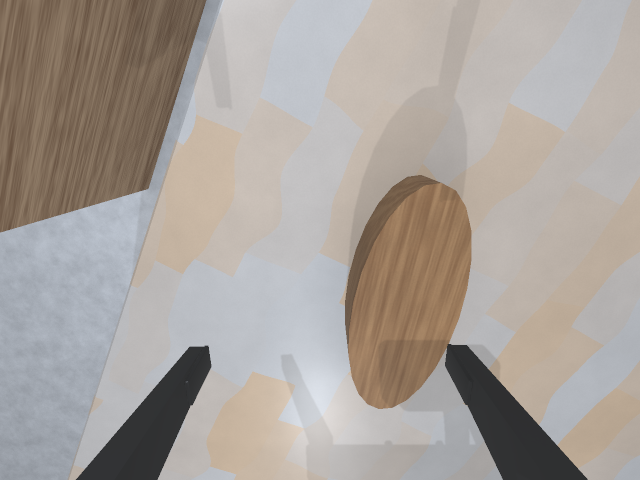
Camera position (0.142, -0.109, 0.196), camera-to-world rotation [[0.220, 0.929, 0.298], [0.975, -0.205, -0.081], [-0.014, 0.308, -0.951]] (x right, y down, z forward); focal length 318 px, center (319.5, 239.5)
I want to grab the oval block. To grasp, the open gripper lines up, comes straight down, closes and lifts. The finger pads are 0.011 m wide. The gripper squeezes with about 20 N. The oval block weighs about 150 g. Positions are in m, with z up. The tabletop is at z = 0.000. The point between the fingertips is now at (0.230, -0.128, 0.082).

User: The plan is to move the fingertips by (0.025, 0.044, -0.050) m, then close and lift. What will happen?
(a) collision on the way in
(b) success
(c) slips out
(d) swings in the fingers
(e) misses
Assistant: b

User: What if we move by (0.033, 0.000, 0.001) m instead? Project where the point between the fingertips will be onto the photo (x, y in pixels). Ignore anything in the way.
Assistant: (342, 417)

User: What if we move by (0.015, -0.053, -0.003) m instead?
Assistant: (222, 398)
